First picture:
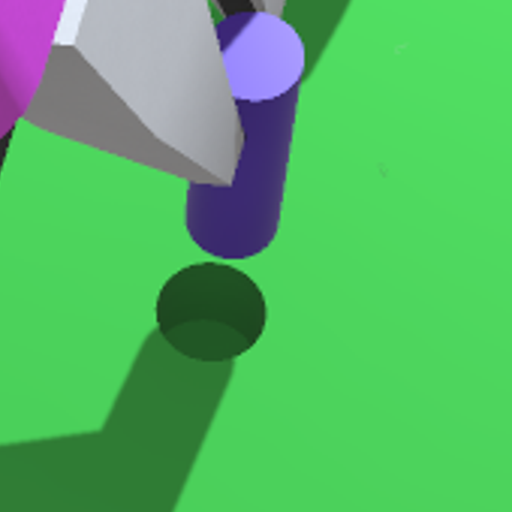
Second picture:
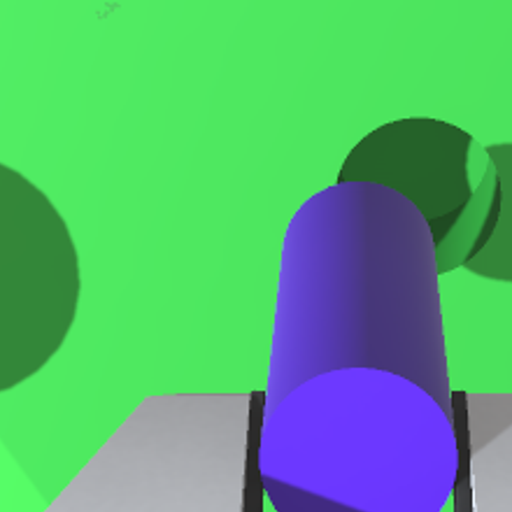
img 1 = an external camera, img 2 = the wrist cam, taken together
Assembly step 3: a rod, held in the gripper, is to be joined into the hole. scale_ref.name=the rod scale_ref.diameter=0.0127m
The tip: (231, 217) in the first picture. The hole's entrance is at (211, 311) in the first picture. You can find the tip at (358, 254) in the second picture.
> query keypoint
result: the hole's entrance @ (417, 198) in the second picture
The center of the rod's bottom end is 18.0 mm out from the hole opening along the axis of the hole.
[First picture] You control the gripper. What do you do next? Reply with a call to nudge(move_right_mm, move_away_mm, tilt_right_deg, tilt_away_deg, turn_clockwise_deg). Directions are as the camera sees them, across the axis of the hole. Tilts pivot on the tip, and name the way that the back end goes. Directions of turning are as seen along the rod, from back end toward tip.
nudge(-1.1, -5.3, 0, 0, 0)
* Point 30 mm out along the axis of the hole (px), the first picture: (224, 209)
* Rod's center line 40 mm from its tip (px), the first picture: (251, 68)
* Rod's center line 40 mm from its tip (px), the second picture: (358, 440)
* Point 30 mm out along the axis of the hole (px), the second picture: (428, 306)
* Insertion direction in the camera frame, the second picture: [0.00, -0.28, 0.96]
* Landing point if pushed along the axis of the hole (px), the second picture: (358, 194)
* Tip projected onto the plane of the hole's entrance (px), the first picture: (223, 278)
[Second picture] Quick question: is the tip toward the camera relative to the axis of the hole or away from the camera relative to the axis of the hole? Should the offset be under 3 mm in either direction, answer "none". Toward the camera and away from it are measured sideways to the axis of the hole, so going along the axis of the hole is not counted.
none
